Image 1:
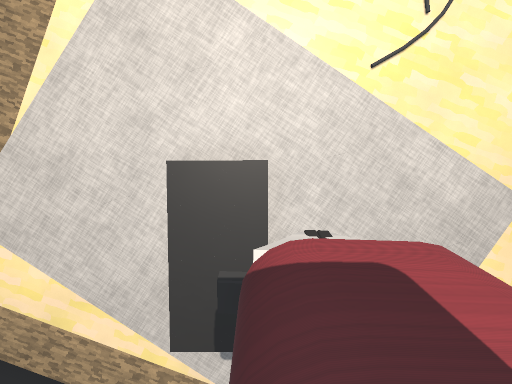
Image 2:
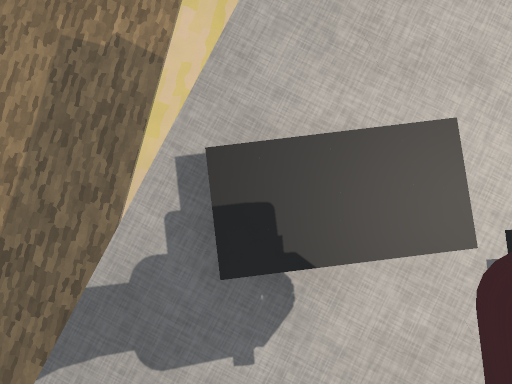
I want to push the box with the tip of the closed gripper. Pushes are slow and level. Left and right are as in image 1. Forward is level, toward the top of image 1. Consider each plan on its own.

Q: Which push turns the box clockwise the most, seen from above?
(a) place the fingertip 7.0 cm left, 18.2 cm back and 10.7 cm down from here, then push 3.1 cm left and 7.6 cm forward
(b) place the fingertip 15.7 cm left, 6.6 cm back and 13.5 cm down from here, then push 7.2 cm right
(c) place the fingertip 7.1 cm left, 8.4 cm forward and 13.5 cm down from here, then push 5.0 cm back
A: (a)

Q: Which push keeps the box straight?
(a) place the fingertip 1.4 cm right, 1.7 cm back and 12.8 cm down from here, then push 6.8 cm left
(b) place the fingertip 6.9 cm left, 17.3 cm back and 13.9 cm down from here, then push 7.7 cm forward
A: (b)

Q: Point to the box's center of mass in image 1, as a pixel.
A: [221, 250]

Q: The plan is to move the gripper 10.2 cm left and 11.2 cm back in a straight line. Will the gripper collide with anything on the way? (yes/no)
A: no

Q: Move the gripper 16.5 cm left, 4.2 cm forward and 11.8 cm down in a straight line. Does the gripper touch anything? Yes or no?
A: No

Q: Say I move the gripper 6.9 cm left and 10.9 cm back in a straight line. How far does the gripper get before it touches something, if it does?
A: All the way

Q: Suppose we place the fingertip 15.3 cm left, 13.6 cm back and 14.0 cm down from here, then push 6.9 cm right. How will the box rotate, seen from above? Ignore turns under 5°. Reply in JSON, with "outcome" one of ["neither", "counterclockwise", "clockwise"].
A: {"outcome": "counterclockwise"}

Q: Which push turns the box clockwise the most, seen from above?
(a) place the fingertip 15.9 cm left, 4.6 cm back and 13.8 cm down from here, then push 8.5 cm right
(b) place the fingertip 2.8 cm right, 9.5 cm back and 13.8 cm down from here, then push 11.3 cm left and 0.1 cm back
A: (b)

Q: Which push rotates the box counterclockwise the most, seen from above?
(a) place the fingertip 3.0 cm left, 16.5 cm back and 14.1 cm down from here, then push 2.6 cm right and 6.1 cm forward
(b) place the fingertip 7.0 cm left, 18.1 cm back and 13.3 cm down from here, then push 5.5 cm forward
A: (a)
